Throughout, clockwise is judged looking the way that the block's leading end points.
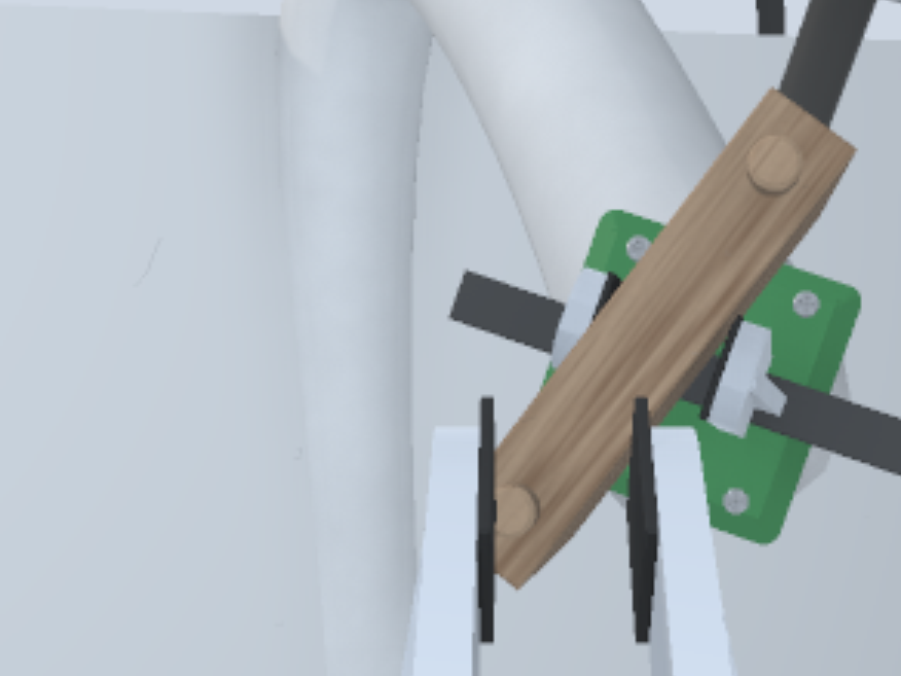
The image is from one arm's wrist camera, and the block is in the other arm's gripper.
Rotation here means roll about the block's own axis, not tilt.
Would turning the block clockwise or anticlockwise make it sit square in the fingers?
clockwise
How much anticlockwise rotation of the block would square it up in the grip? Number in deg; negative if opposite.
-18.1
